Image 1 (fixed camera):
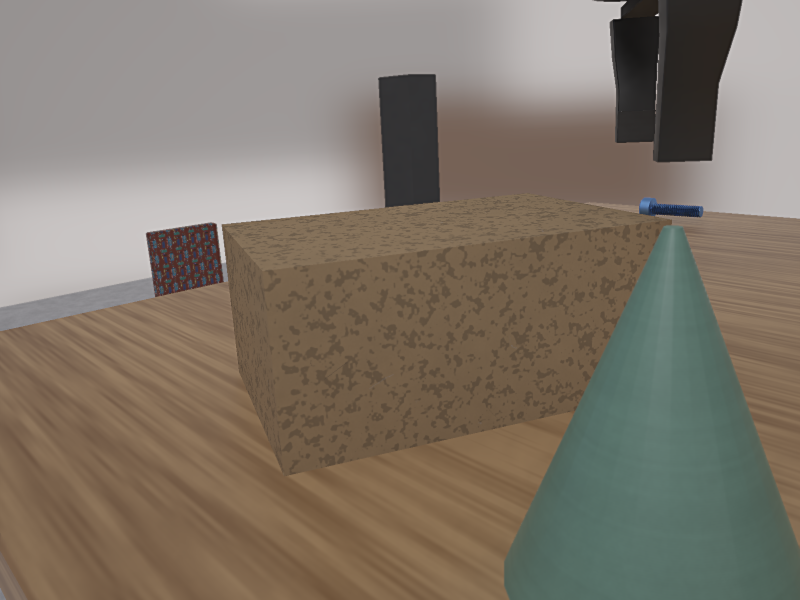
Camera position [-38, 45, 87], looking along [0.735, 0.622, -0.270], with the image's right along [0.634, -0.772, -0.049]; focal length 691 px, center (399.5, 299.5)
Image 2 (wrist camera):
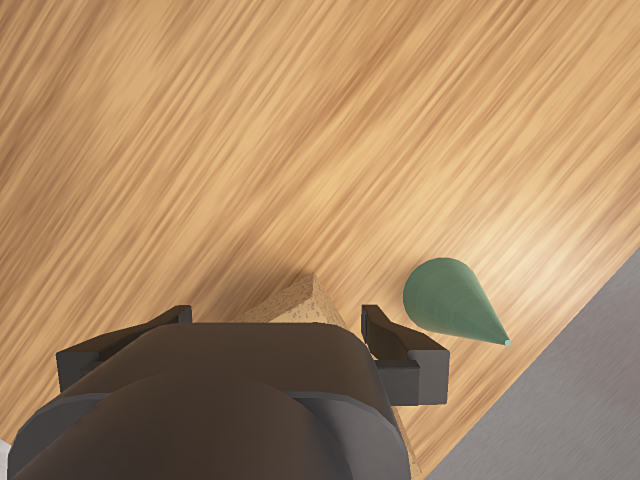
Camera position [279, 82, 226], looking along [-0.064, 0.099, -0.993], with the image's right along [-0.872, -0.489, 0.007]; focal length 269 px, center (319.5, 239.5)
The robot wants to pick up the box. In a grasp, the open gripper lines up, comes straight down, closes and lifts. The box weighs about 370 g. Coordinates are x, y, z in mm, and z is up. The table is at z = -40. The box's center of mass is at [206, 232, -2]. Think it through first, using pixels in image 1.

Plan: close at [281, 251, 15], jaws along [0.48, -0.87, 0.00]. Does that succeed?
Open fingertips: [392, 238] and [585, 235]
Their height above the table: 55 mm
Way in: clear.
The fingers overlap it by 21 mm from their tips.
They meet a corner or a slope.
That's too steep for friction to hold.
Answer: No
